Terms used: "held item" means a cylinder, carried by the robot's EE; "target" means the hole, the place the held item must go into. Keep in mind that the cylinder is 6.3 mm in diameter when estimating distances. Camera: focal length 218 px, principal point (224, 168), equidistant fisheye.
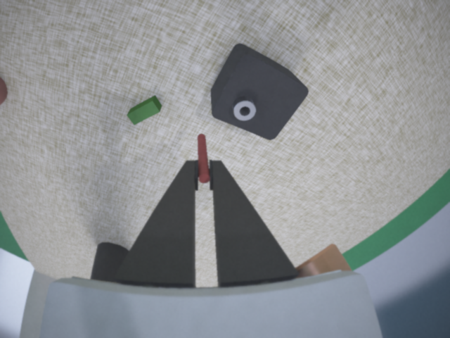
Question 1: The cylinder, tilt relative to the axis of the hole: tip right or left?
left

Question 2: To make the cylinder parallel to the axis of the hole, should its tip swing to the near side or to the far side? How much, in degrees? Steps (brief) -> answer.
Tip at (201, 137)
50 mm back along its center line: (203, 174)
If it were straight, that would be at (201, 187)
The difference has a component of 11.5 px to the near side
At about 1.23 px/mm, that's 11.5 / 1.23 = 9.3 mm
Its back end leans asin(9.3 / 50) = 11° that way, so its tip points to the far side
Final answer: 11° to the near side

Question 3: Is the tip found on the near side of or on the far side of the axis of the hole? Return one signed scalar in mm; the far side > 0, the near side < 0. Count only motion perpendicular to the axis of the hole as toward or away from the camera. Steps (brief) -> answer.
Tip at (201, 137), hole at (244, 111)
Gap along the axis ≈ 6.6 mm
Pushed straight in, it lands at (201, 132)
Its miss has a component of 15.6 px to the far side
Scale that way ≈ 1.12 px/mm
Offset = 15.6 / 1.12 = 13.9 mm
Final answer: +13.9

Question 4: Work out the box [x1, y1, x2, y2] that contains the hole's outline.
[239, 106, 250, 116]

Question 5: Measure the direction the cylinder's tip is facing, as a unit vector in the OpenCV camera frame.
[-0.12, -0.53, 0.84]

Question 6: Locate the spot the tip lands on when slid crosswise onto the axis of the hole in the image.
(246, 115)
